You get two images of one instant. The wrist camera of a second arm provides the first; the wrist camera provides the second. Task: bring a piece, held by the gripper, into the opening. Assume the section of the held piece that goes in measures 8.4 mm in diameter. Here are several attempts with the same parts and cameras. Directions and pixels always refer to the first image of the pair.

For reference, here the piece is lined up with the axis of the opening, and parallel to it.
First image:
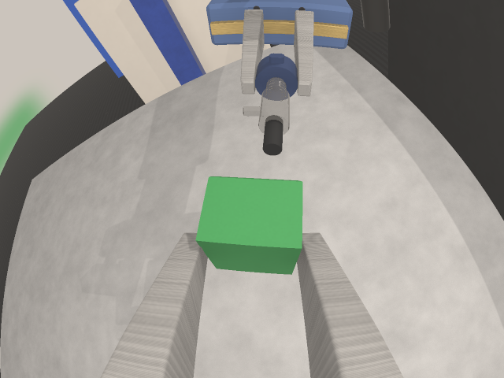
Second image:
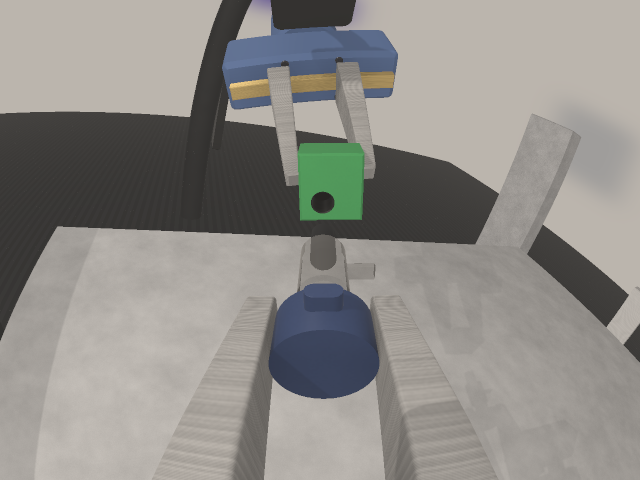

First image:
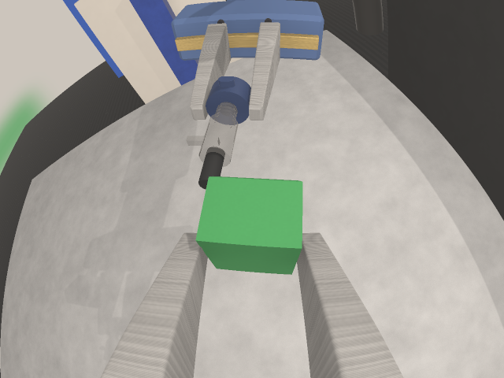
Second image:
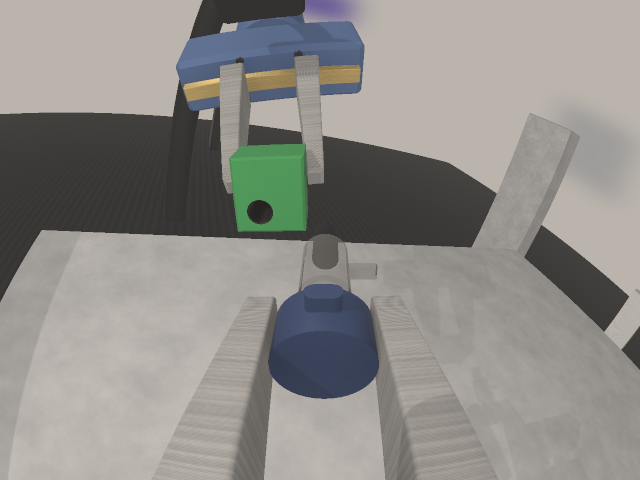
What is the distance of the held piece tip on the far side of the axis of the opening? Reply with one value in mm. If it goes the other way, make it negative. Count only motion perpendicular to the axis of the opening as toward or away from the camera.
7.7
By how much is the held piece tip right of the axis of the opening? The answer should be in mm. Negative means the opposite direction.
-24.5
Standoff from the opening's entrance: 11.4 mm
